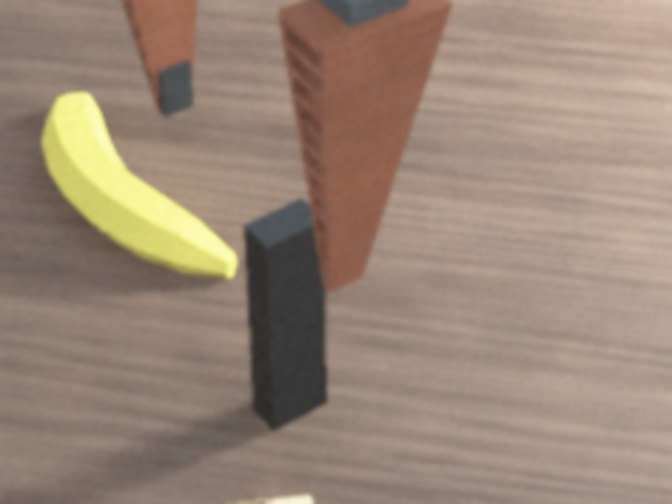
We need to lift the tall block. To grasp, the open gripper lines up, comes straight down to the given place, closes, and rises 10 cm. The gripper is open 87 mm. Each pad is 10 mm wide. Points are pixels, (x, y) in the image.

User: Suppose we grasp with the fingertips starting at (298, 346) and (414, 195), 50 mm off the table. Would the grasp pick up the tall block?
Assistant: No
